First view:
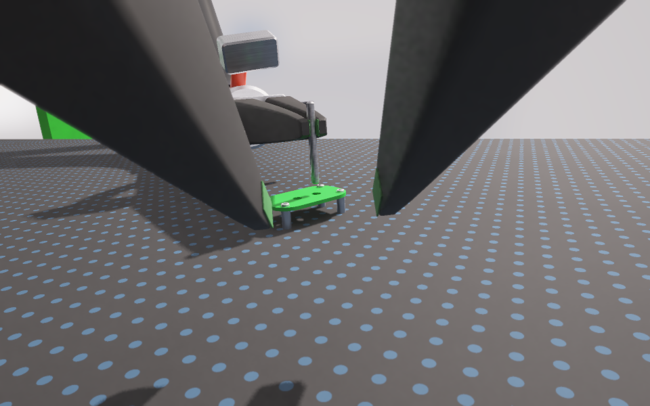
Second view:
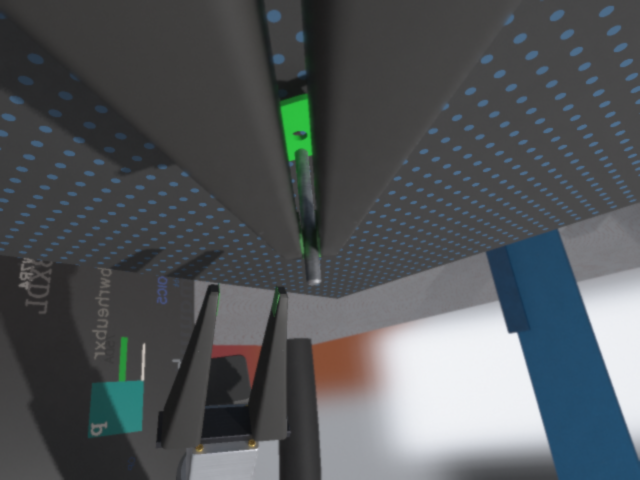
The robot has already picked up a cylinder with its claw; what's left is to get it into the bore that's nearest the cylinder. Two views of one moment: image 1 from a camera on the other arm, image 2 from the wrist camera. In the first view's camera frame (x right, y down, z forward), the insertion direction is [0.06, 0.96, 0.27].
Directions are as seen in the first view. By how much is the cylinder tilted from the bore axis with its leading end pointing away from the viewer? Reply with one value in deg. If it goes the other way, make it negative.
1.6
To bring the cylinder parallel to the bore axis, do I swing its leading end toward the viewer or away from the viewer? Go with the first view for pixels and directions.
toward
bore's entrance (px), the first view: [316, 193]
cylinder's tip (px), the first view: [315, 183]
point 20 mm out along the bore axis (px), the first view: [314, 159]
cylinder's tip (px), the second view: [300, 150]
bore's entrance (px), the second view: [299, 135]
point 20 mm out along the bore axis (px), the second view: [305, 187]
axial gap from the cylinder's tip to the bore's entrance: 6 mm
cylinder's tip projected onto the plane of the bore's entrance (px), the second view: [299, 135]
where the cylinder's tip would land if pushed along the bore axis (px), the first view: [316, 193]
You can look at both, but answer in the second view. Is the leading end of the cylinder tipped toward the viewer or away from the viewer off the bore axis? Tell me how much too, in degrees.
toward, 1.4 degrees
